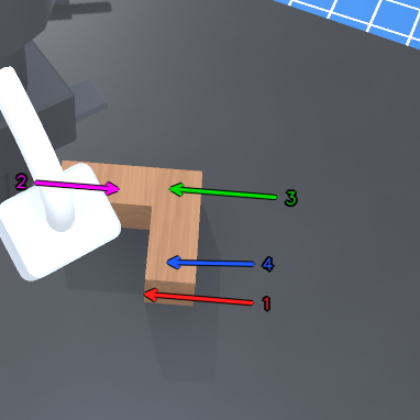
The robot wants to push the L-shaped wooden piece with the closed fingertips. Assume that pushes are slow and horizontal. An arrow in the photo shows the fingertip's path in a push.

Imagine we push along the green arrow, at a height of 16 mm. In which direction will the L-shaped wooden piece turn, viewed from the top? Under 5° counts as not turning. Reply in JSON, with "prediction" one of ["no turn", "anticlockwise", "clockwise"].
{"prediction": "anticlockwise"}
